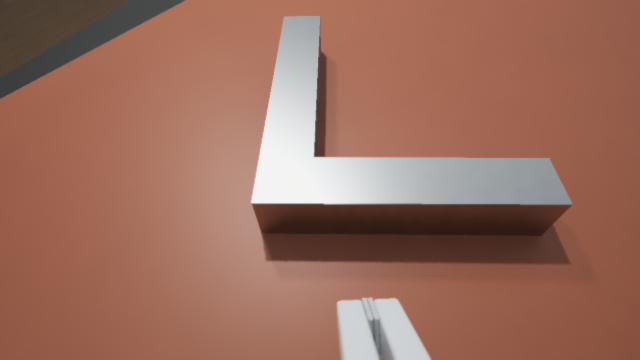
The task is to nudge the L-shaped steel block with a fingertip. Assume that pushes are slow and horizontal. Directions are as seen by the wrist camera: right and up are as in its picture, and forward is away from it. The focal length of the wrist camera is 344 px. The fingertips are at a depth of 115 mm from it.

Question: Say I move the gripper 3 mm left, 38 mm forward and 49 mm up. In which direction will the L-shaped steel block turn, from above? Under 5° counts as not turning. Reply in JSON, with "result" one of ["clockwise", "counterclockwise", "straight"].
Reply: {"result": "straight"}

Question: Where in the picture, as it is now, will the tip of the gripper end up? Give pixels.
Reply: [348, 171]

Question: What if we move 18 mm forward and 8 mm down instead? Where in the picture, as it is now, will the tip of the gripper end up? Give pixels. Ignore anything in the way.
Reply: [360, 315]
